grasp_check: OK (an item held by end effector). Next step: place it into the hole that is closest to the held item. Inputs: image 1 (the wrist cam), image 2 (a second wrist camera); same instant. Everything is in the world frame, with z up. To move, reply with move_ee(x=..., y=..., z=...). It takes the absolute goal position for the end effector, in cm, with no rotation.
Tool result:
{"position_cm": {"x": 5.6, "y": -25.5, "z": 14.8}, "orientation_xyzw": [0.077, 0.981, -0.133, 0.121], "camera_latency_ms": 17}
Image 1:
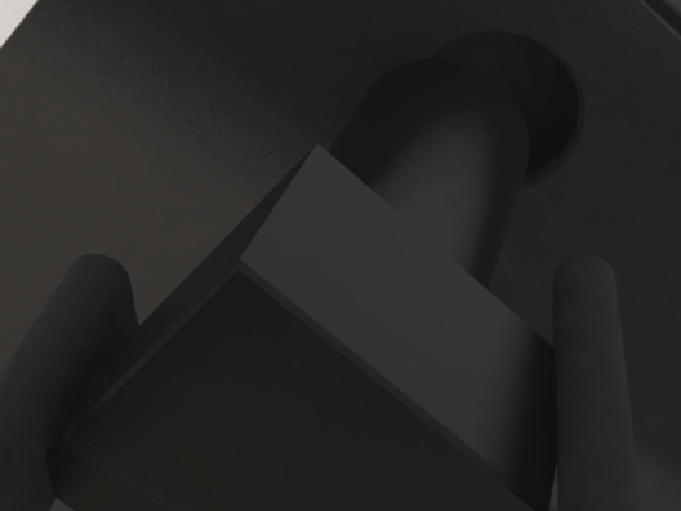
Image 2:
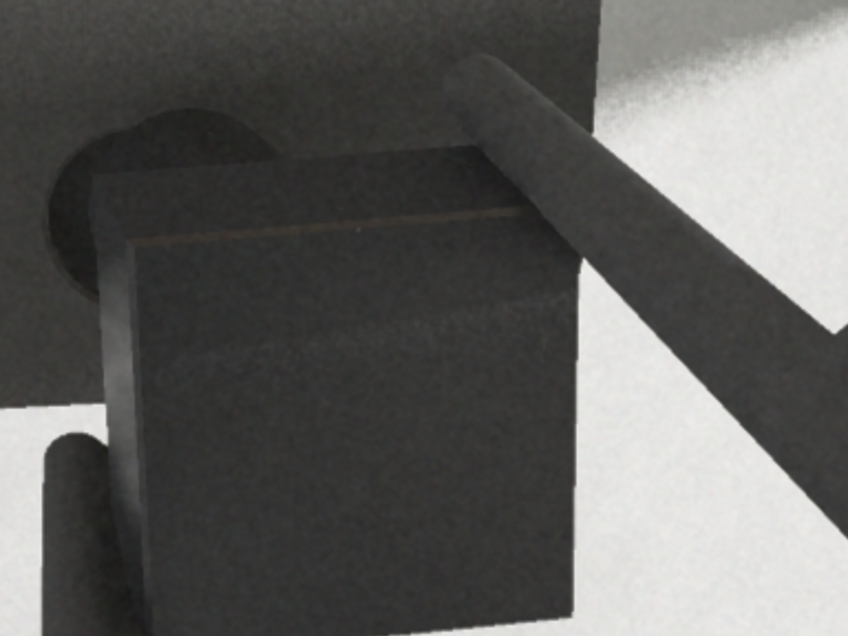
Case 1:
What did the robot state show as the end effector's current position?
{"x": 5.6, "y": -25.5, "z": 14.8}

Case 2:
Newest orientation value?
[0.077, 0.981, -0.133, 0.121]
